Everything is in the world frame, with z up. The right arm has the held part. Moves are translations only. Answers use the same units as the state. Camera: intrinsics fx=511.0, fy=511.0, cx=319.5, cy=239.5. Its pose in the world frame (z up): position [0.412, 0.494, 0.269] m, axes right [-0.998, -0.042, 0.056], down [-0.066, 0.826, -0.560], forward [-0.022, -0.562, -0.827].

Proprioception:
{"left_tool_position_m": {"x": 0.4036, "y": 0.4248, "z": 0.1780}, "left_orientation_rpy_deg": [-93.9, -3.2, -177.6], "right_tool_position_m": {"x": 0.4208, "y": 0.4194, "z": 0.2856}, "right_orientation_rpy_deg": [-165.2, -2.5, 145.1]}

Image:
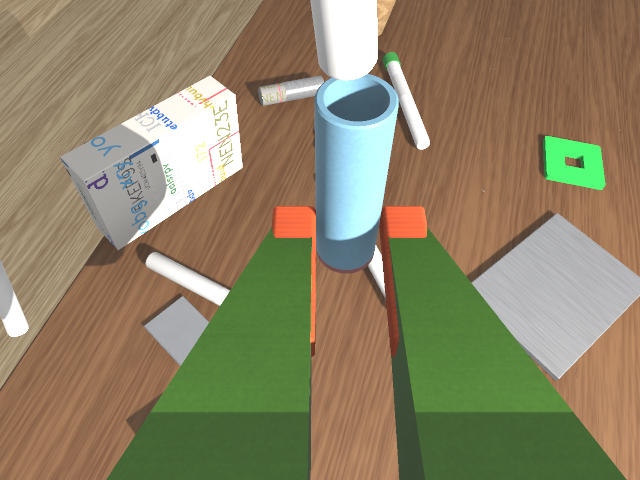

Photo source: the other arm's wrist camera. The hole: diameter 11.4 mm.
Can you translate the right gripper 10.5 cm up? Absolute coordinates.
{"x": 0.4208, "y": 0.4194, "z": 0.3906}
